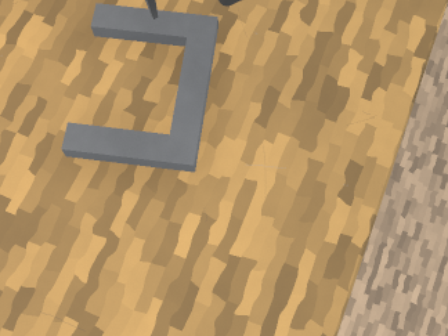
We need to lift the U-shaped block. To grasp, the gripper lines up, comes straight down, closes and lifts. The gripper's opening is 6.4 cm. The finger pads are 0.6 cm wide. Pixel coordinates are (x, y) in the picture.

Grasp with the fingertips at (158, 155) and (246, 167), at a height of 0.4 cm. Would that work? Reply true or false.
false
